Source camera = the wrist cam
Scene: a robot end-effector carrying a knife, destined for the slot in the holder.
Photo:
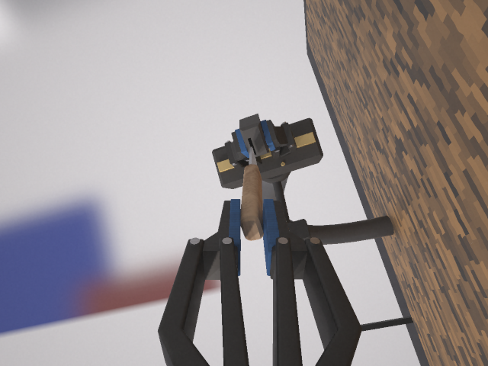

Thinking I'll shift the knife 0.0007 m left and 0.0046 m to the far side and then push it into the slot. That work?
Not yet. That move goes the wrong way. Tilt the knife's rear end 3 deg right and 3 deg to the far side, pivoting on its tip. Roll it 3 deg counterclockwise, as seen from its rear end. Shift the knife 0.0007 m left and 0.0046 m to the near side. Then push it straight in.
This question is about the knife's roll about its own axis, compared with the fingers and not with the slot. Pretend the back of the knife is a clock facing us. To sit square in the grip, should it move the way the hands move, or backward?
It should move the way the hands move, 17°.
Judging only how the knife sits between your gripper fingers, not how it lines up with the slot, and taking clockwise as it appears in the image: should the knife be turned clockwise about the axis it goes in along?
Yes
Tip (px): [253, 153]
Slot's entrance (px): [252, 146]
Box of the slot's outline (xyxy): [247, 137, 256, 155]
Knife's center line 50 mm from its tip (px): [252, 178]
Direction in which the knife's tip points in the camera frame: [0.04, -0.47, 0.88]
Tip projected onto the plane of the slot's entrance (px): [253, 151]
